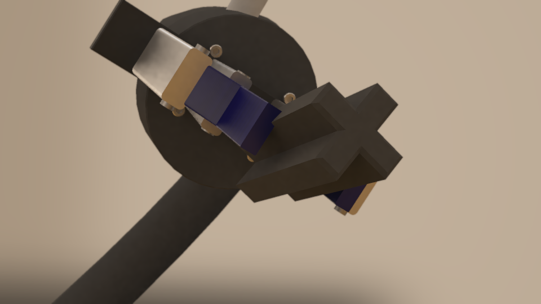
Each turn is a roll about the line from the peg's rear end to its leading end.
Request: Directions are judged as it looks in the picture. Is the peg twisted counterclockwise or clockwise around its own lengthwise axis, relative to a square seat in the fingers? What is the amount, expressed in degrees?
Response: Clockwise, 16°
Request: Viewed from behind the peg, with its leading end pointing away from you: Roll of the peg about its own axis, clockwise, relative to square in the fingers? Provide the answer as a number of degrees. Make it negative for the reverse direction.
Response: -16
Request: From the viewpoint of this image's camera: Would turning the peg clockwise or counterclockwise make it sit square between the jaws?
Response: Counterclockwise
